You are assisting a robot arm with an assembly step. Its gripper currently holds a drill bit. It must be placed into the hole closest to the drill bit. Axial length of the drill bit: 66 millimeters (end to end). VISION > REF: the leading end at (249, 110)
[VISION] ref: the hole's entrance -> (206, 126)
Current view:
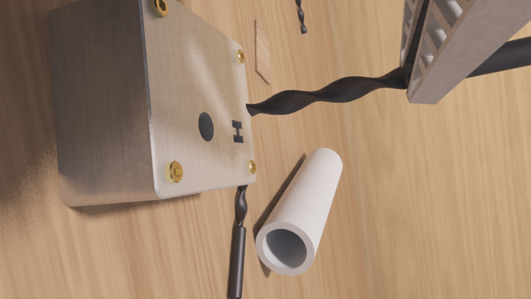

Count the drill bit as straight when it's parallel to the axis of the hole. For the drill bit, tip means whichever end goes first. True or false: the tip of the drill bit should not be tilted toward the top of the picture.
False
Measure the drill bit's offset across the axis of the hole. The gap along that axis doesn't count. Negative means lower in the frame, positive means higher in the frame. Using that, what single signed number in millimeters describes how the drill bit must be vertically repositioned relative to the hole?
-2.3 mm
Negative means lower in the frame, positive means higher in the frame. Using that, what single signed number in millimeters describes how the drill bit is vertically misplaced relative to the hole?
+2.3 mm
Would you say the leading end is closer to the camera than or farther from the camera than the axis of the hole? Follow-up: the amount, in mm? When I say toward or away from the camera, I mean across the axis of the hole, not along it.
0.6 mm closer
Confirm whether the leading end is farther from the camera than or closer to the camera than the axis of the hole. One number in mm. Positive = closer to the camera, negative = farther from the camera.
0.6
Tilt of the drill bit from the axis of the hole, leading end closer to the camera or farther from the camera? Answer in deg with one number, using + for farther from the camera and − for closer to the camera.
-6
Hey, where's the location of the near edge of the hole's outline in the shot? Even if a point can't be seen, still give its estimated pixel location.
(198, 128)
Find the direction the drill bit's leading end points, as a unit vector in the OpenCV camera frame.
[-0.95, 0.17, 0.27]
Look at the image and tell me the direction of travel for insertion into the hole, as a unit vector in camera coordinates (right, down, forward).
[-0.93, 0.12, 0.35]
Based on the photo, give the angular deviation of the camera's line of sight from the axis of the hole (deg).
60
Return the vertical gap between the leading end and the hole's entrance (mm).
13.3
